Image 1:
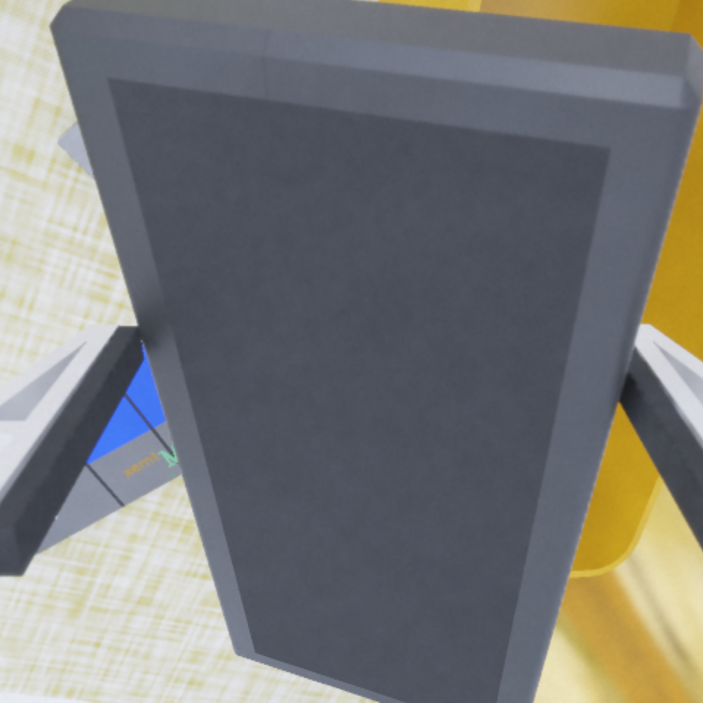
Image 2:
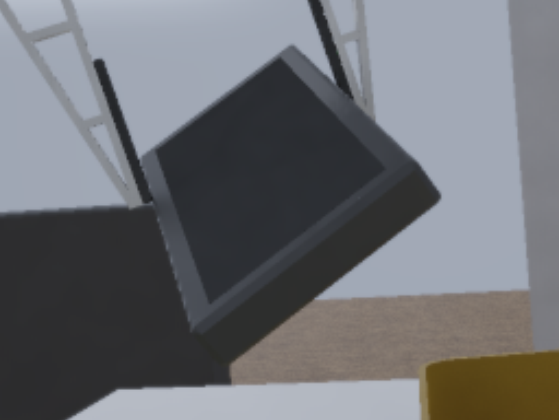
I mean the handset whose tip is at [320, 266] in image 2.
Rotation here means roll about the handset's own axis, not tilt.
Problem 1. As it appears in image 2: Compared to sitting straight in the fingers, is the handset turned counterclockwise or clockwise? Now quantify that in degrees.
Counterclockwise, 19°
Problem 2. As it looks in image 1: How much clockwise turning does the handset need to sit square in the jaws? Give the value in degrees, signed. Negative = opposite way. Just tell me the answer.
-19
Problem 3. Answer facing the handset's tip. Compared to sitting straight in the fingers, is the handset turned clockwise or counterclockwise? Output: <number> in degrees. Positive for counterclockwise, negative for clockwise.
+19
